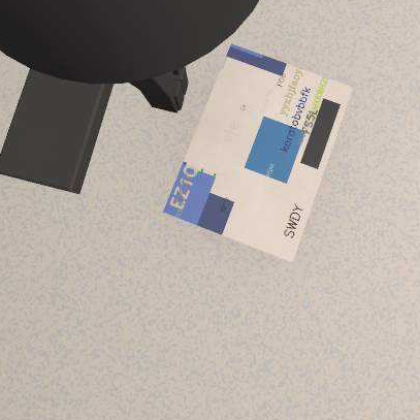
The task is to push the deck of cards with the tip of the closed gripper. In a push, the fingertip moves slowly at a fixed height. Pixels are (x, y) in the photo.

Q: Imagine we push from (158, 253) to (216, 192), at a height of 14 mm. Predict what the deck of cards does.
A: It slides along with almost no turn.
